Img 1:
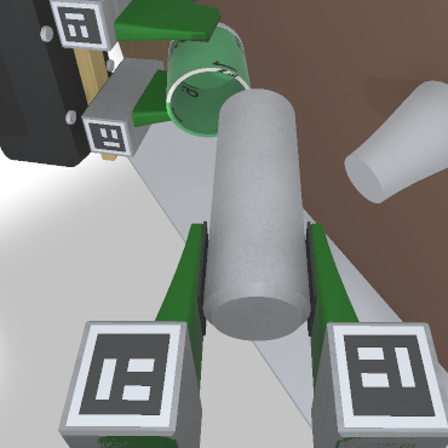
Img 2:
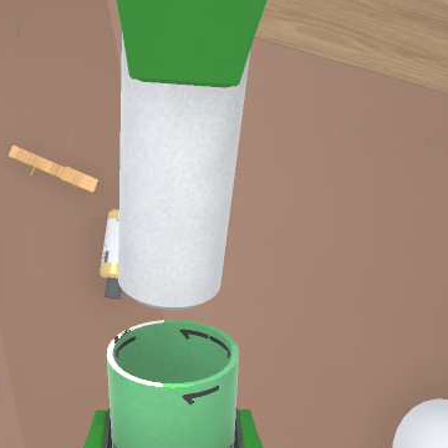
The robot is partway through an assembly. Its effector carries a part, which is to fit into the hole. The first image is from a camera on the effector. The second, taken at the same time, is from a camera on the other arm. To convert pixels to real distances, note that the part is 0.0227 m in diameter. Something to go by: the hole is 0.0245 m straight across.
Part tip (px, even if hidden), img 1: (257, 113)
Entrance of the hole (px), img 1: (210, 104)
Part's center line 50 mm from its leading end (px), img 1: (256, 261)
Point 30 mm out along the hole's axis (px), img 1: (214, 171)
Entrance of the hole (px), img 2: (172, 349)
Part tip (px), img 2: (168, 287)
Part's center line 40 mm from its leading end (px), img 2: (182, 101)
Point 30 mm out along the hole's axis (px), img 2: (172, 207)
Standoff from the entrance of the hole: 7.9 mm
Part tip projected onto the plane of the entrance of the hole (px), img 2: (169, 318)
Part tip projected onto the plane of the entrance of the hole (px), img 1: (254, 98)
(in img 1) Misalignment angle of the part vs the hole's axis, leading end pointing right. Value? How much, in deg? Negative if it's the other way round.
+7
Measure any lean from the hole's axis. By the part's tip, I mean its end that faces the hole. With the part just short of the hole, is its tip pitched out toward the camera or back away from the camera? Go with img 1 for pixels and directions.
Out toward the camera
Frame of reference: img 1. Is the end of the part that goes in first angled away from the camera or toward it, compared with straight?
toward
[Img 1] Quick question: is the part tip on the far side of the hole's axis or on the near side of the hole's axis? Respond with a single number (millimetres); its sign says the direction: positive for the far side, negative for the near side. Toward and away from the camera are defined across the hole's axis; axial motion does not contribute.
0.0
